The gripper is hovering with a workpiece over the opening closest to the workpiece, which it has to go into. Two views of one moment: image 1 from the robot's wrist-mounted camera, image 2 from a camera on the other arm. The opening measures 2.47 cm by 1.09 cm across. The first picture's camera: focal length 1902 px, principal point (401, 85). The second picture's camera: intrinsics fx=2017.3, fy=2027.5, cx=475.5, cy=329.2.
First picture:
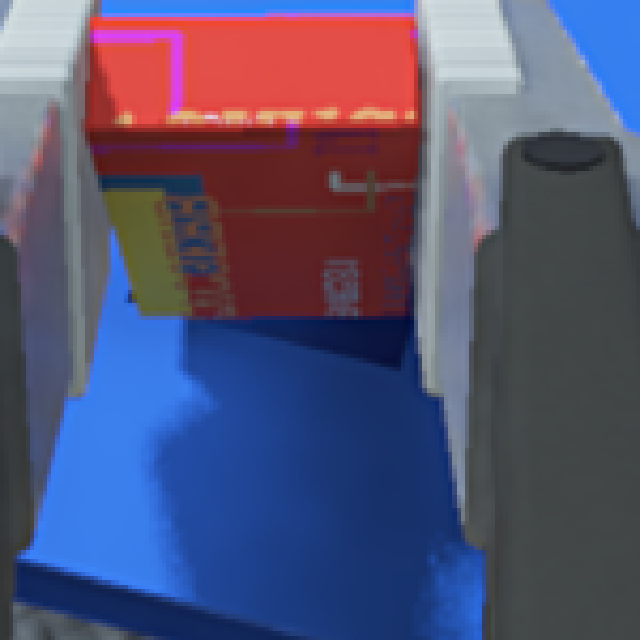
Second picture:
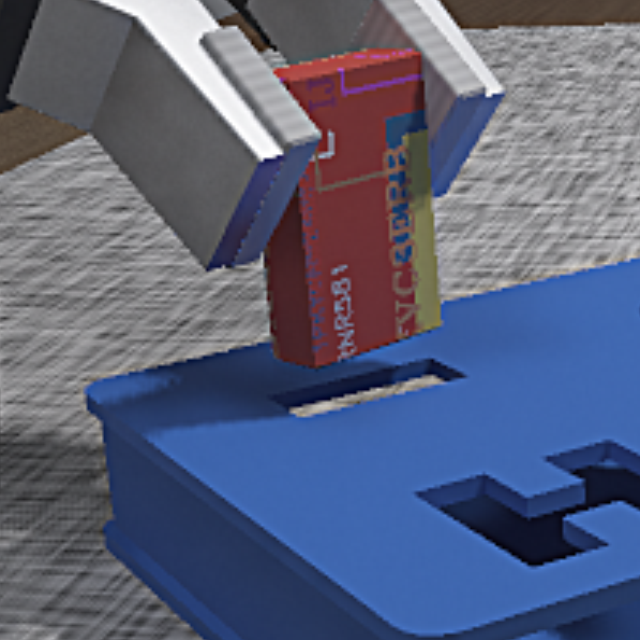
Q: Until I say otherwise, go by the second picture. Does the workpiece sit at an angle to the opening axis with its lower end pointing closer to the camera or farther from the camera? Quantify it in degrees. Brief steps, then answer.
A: If it were straight, the workpiece would be seen about 73° from end-on
It's seen about 73° from end-on
Its top leans 73 - 73 = 0°
Answer: 0 deg

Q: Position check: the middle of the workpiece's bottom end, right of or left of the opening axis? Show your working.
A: Lower end at (359, 343), opening at (368, 386)
Gap along the axis ≈ 5.6 mm
Pushed straight in, it lands at (362, 384)
Its miss has a component of 5.0 px left
Scale that way ≈ 7.52 px/mm
Offset = 5.0 / 7.52 = 0.7 mm
Answer: Left

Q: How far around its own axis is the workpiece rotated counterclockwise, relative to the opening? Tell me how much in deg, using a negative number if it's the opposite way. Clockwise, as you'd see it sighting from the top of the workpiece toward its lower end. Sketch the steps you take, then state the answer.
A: Across its lower end, its midline runs from (294, 365) to (420, 323)
Matched to the opening, that would run from (282, 360) to (433, 327)
So it's rolled about 16° counterclockwise
Answer: 16
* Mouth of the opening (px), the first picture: (279, 278)
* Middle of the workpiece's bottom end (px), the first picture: (274, 270)
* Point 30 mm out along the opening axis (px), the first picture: (268, 132)
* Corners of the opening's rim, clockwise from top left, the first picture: (163, 190), (430, 256), (400, 370), (125, 301)
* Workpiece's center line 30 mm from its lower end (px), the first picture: (257, 116)
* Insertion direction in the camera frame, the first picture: [-0.03, 0.45, 0.89]
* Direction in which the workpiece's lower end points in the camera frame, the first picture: [-0.02, 0.45, 0.89]
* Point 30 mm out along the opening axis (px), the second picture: (347, 164)
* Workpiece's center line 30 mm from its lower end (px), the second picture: (339, 119)
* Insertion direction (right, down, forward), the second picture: [0.07, 0.95, 0.29]
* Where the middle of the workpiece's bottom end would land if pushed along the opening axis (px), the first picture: (276, 293)
